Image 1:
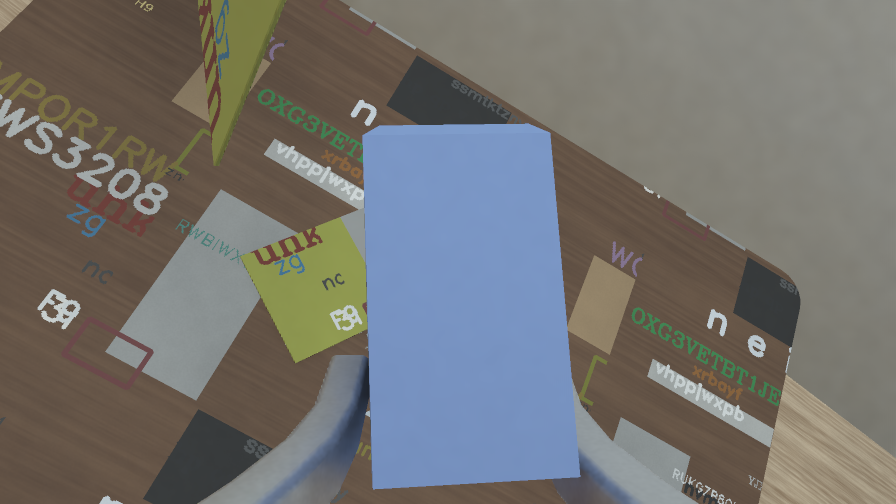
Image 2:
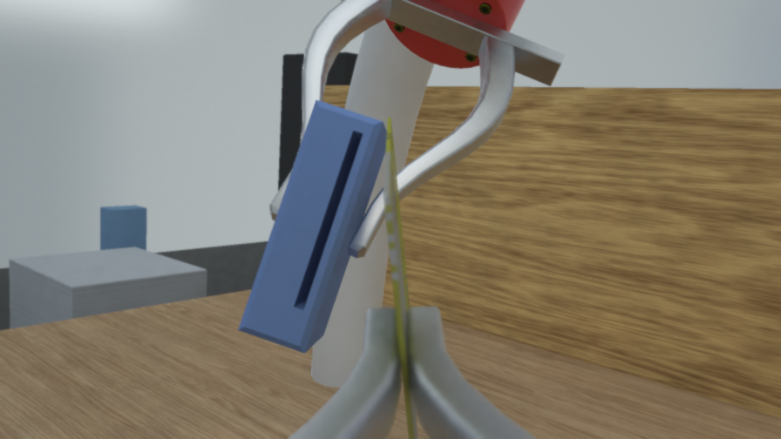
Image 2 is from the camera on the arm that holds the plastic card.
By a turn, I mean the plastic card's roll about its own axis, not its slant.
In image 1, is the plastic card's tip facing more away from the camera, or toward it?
toward

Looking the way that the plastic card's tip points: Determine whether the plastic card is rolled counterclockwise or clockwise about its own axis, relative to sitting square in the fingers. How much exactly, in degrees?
counterclockwise, 3.5°
